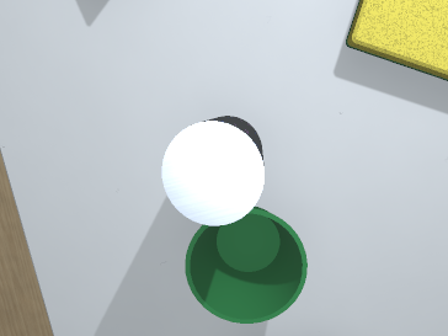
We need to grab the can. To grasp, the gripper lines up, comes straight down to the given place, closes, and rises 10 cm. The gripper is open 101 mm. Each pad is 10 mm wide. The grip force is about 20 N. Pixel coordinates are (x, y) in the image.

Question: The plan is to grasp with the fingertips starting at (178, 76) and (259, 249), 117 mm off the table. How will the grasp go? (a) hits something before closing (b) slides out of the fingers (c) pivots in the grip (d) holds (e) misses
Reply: d
